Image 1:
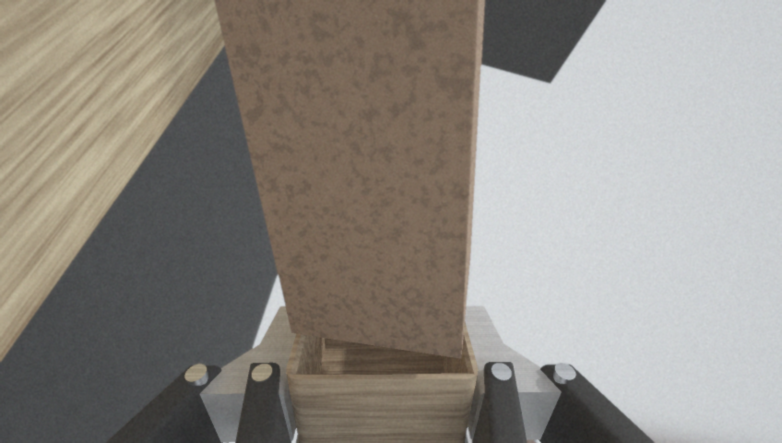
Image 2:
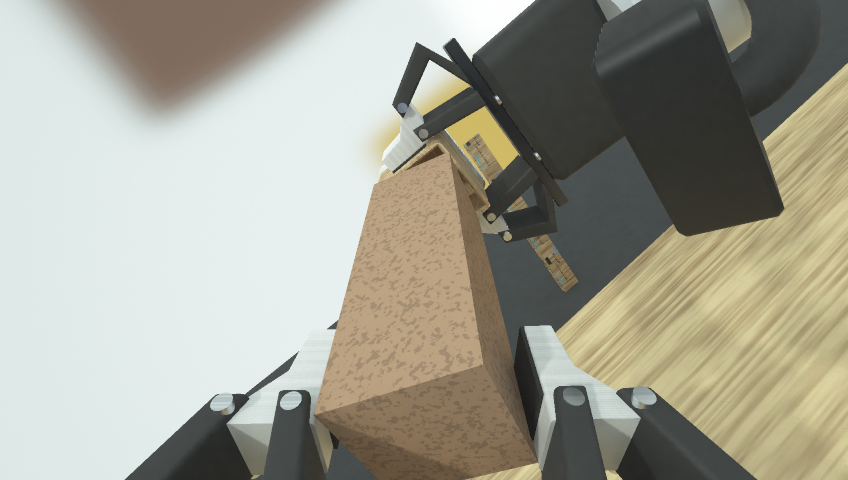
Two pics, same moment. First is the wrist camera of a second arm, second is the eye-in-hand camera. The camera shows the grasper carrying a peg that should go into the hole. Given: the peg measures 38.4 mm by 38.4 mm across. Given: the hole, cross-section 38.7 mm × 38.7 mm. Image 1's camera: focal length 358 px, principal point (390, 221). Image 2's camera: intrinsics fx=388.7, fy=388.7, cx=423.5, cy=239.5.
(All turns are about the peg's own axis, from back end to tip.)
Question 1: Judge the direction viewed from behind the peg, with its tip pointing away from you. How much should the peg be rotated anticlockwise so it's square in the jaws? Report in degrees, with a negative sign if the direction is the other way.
-23
